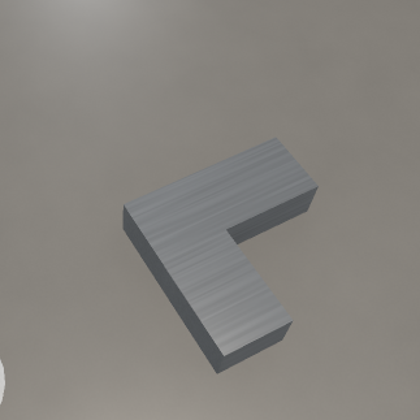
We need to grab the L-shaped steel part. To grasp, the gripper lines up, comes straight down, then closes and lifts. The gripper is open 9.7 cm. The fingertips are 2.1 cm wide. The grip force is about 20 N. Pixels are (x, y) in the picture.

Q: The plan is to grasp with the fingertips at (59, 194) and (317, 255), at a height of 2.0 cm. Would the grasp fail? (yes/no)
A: yes
